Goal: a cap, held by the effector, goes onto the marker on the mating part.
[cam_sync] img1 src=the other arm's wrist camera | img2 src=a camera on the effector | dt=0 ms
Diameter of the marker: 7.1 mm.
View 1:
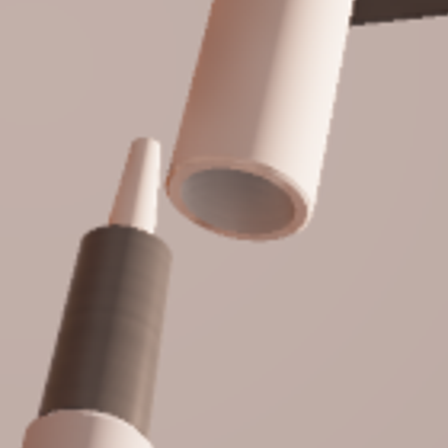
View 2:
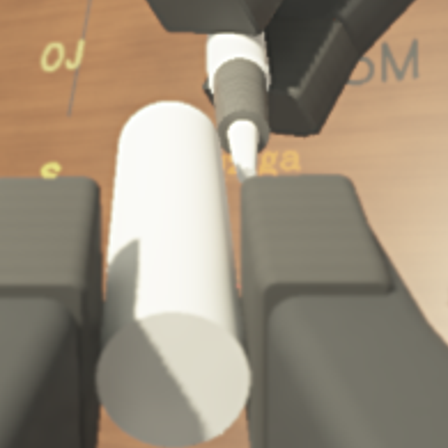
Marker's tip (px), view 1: [146, 146]
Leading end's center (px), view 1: [237, 202]
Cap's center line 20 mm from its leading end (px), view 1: [282, 1]
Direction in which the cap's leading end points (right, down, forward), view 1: [-0.27, 0.77, -0.58]
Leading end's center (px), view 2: [170, 149]
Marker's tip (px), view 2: [246, 175]
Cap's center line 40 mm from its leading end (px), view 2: [172, 379]
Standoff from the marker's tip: 1 mm
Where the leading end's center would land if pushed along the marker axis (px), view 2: [170, 146]
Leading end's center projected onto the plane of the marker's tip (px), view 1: [236, 209]
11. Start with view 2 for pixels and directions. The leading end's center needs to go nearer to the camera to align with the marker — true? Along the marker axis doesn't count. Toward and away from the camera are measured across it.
No
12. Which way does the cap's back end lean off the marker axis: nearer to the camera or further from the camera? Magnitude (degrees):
Nearer, 6°
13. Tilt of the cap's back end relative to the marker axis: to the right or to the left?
Right
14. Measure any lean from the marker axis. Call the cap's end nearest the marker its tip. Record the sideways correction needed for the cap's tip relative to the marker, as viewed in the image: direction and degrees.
Right, 2°
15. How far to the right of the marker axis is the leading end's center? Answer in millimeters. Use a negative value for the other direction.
-8
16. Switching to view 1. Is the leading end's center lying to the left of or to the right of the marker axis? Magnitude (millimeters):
Right, 7 mm
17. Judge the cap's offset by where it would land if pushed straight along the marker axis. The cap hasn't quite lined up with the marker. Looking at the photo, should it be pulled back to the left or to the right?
It should be pulled back to the left.
